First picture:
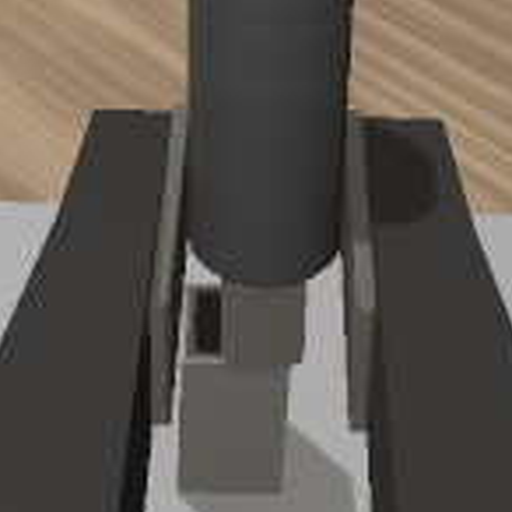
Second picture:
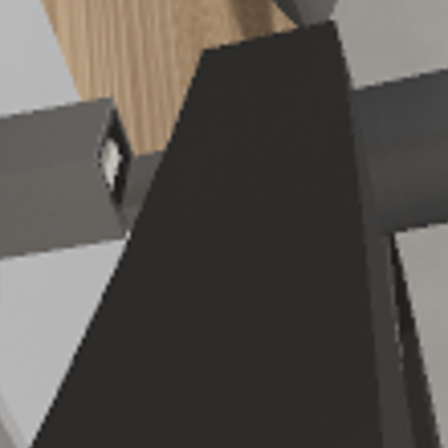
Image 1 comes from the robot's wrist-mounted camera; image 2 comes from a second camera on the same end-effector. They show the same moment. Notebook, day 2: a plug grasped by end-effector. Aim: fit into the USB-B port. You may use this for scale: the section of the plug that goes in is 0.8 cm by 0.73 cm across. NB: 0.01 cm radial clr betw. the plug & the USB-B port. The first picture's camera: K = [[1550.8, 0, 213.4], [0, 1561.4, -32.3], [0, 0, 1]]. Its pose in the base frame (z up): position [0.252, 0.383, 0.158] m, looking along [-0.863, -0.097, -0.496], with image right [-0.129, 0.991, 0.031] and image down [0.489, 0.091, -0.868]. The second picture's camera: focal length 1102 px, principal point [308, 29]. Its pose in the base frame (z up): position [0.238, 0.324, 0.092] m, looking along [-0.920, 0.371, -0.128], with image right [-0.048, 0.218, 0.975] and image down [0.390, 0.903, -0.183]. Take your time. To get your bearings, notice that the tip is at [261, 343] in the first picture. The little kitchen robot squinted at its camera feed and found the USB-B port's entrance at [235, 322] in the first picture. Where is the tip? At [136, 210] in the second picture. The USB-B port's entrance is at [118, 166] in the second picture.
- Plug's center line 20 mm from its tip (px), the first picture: [265, 161]
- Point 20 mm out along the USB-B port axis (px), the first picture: [243, 149]
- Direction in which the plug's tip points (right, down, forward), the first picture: [0.00, 0.88, 0.47]
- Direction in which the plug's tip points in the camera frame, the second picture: [-0.97, 0.22, 0.11]
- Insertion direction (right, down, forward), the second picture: [-0.97, 0.18, 0.13]
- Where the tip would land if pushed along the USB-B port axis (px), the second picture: [117, 214]
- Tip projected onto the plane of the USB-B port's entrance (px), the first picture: [260, 359]

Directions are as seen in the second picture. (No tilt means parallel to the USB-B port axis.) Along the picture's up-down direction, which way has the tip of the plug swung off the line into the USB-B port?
Downward

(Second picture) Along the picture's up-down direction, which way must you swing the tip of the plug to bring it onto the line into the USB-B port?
Upward

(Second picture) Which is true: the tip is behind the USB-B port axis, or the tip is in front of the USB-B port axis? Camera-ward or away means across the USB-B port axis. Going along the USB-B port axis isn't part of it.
In front

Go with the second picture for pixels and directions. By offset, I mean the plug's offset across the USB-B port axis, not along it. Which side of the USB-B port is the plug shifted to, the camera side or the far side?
The camera side, 2.5 mm.

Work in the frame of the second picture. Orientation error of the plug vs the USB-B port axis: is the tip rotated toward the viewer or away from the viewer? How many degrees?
0.6 degrees toward

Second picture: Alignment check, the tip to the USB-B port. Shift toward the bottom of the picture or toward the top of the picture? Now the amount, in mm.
4.7 mm up

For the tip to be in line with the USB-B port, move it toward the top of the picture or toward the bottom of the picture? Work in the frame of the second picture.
Up
